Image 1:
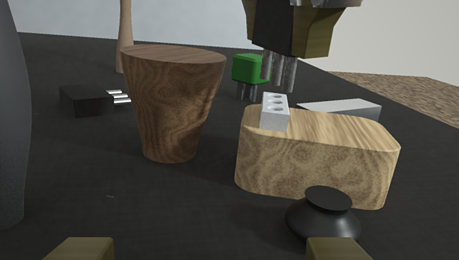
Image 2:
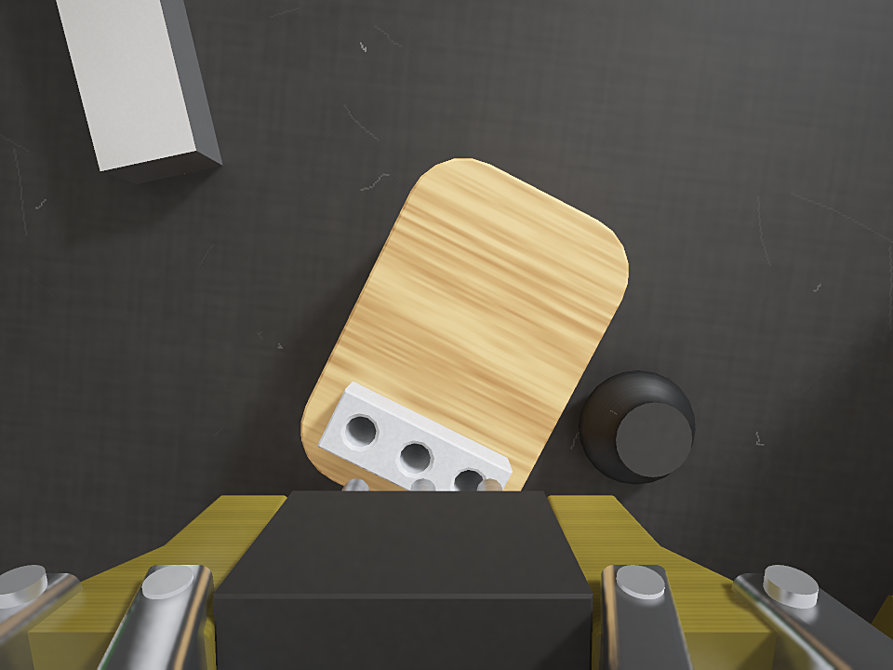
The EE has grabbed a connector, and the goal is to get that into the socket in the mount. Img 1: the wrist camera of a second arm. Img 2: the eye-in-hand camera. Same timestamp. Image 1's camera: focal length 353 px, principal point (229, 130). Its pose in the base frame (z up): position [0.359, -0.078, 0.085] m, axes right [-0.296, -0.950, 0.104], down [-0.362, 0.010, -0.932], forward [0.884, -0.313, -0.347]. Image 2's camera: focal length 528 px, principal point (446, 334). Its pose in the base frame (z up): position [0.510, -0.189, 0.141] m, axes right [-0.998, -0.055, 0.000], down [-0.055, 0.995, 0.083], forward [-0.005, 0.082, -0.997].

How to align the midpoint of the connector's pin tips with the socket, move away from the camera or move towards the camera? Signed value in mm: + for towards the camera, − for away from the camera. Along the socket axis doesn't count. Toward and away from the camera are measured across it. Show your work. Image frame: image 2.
Image 2: tip at (423, 491), socket at (414, 459)
Image 1: tip at (274, 84), socket at (275, 101)
Let g be the gap along the axis, d the offset away from image 2's camera, and s the offset to the right in image 2
s ≈ 2.4 mm
In image 2 it looks 5.2 mm out along the axis: 0.31 g + 0.95 d - 0.03 s = 5.2
In image 1 it looks 8.1 mm out along the axis: 0.97 g - 0.09 d - 0.24 s = 8.1
Solving: g = 9.2 mm, d = 2.6 mm
=> 2.6

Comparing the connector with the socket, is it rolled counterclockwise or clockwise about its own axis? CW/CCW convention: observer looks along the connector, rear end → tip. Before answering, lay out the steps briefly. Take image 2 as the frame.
Across its tip, its midline runs from (344, 491) to (501, 491)
Matched to the socket, that would run from (352, 456) to (493, 525)
So it's rolled about 27° counterclockwise
=> counterclockwise

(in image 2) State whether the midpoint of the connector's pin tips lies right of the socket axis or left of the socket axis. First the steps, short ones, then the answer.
Tip at (423, 491), socket at (414, 459)
Gap along the axis ≈ 9.2 mm
Pushed straight in, it lands at (425, 473)
Its miss has a component of 12.3 px right
Scale that way ≈ 5.08 px/mm
Offset = 12.3 / 5.08 = 2.4 mm
=> right
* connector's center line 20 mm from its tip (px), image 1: (281, 42)
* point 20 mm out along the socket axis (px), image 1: (281, 61)
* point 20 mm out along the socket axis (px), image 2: (407, 499)
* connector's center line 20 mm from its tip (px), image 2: (416, 544)
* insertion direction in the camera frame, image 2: [0.00, -0.08, 1.00]
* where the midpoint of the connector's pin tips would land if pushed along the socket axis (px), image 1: (271, 102)
